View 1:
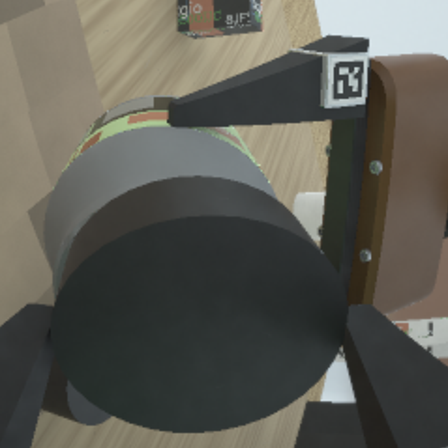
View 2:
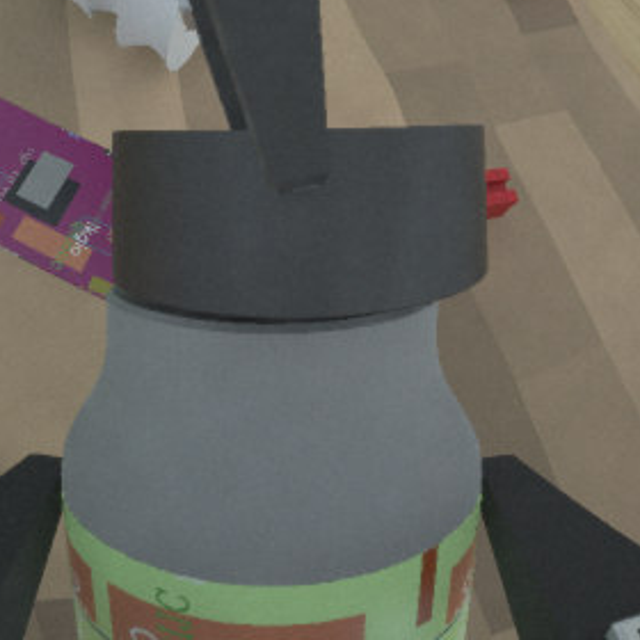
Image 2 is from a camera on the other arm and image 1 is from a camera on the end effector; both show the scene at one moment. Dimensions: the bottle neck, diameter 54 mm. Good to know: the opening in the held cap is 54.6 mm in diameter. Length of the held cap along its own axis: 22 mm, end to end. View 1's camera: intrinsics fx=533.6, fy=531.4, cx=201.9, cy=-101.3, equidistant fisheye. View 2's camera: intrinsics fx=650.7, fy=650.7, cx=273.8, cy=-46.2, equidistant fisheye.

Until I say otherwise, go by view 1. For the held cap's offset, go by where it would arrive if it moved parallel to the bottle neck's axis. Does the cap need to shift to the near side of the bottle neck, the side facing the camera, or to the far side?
far
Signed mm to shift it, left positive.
6.1 mm
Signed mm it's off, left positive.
-6.1 mm
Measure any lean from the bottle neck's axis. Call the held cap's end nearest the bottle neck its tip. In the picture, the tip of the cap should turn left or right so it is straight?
right
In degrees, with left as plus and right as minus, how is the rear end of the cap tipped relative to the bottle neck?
-2°
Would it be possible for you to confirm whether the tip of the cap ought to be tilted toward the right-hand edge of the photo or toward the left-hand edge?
It ought to be tilted toward the right-hand edge.
